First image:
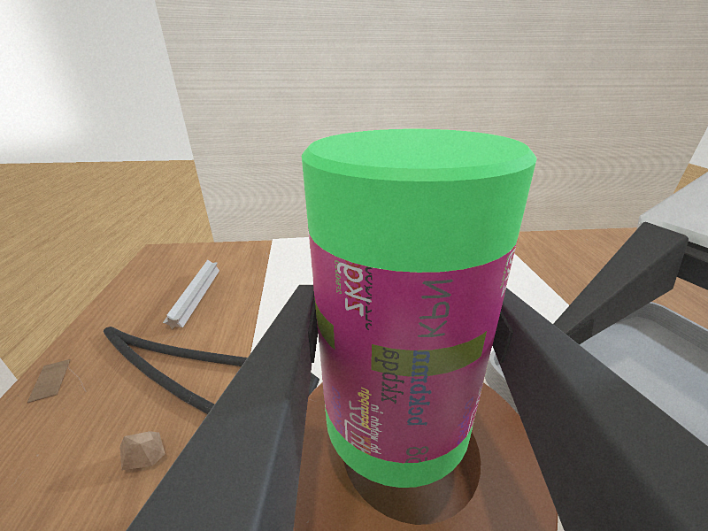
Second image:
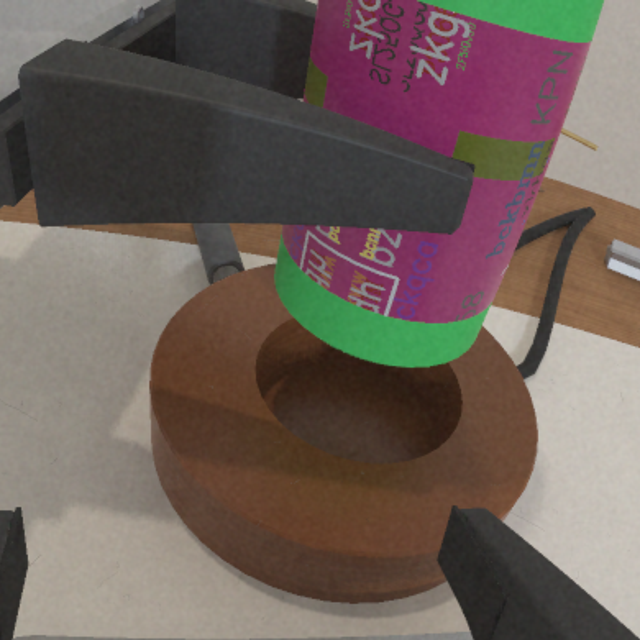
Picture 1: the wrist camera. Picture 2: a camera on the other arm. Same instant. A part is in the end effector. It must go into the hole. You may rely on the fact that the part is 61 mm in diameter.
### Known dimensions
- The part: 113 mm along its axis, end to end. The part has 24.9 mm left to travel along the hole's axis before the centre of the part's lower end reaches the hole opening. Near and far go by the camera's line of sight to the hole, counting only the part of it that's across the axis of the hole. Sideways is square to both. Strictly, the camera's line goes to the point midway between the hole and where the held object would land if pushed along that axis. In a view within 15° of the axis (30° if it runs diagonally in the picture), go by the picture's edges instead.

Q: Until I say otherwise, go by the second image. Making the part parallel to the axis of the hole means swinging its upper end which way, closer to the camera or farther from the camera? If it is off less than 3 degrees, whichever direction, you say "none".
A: none
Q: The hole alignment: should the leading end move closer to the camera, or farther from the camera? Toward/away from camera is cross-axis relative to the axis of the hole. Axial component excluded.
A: Closer
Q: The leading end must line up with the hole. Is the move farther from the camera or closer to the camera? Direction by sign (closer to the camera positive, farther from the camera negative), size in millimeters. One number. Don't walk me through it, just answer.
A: 8.2
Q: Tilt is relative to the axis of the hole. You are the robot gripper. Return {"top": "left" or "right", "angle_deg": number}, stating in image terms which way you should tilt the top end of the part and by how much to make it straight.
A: {"top": "left", "angle_deg": 2}
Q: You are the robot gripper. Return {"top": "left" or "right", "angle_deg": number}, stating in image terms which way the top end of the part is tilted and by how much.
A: {"top": "right", "angle_deg": 2}
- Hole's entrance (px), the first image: [409, 444]
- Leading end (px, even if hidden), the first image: [396, 415]
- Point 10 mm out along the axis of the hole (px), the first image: [411, 432]
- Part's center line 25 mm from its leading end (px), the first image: [399, 375]
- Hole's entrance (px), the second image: [361, 378]
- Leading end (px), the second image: [377, 297]
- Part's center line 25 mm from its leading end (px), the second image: [399, 225]
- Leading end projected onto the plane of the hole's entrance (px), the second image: [361, 359]
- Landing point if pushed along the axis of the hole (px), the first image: [393, 448]
